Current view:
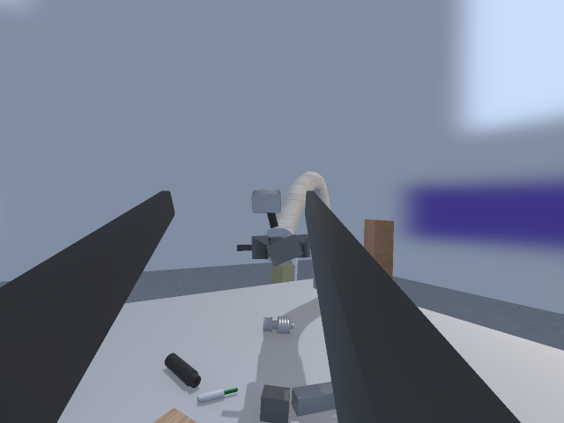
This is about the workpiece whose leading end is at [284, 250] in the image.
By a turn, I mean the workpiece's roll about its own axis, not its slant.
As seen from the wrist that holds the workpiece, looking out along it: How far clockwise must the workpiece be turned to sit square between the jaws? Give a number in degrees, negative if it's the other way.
-21
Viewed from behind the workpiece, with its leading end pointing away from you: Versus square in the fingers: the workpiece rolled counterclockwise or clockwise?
clockwise
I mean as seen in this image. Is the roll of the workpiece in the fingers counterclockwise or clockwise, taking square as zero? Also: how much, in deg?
counterclockwise, 21 degrees
